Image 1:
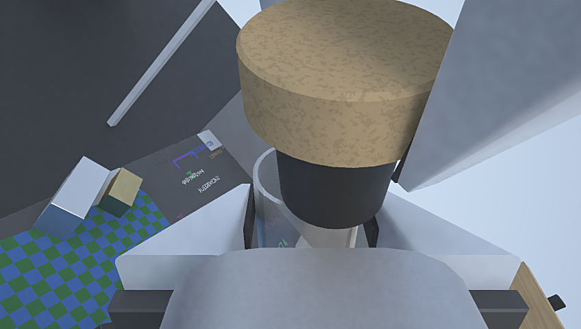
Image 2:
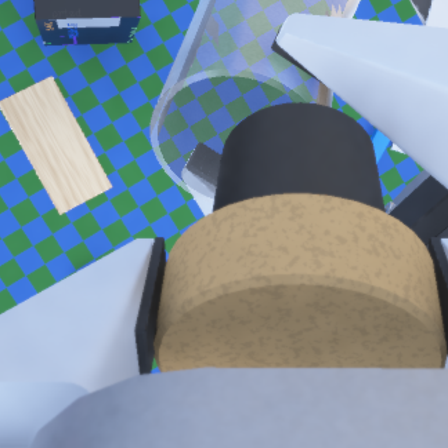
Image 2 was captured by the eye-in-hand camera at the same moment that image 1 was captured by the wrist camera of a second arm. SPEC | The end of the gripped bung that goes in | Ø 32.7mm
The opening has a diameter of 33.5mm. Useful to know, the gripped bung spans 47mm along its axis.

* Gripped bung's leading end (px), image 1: (332, 186)
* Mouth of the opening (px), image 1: (309, 170)
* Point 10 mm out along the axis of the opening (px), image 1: (310, 145)
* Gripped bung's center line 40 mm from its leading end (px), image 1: (344, 62)
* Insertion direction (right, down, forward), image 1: [0.00, 0.79, 0.61]
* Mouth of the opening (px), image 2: (236, 145)
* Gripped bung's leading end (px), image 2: (298, 161)
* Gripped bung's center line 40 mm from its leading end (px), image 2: (298, 331)
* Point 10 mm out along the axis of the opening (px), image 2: (228, 176)
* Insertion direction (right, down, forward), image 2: [0.15, -0.67, 0.73]
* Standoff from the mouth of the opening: 3 mm
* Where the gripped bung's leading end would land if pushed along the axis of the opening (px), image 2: (299, 152)
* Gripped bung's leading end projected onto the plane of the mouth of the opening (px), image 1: (331, 194)

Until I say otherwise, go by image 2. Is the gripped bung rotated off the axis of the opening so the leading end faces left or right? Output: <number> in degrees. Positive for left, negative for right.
6

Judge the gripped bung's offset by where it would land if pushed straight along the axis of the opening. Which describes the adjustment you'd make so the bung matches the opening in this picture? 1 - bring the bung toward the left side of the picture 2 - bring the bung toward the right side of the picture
1

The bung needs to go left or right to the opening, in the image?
Left

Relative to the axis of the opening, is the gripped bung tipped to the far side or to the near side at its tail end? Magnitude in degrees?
Far side, 3°

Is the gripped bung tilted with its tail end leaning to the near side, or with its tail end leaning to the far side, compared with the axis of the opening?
Far side

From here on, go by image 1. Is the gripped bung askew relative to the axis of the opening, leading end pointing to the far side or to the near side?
Far side
